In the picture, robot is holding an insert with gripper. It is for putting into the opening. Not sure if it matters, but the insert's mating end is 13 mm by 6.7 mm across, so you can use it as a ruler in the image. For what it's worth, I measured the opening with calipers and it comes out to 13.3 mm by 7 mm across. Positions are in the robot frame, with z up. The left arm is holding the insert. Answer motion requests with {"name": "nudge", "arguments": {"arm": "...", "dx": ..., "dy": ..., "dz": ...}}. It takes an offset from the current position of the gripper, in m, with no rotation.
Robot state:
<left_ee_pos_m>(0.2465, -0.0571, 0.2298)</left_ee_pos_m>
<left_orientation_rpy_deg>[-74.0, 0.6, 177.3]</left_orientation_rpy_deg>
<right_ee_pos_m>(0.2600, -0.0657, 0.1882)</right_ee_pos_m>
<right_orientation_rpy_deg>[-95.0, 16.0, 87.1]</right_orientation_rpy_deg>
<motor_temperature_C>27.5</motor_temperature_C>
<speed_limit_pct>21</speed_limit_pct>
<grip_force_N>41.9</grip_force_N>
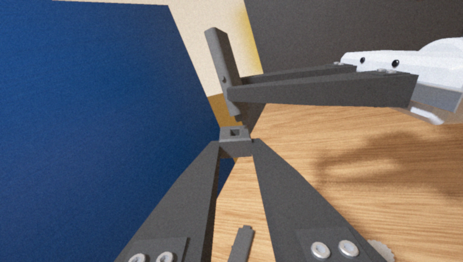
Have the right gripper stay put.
{"name": "nudge", "arguments": {"arm": "right", "dx": 0.0000, "dy": 0.0000, "dz": 0.0000}}
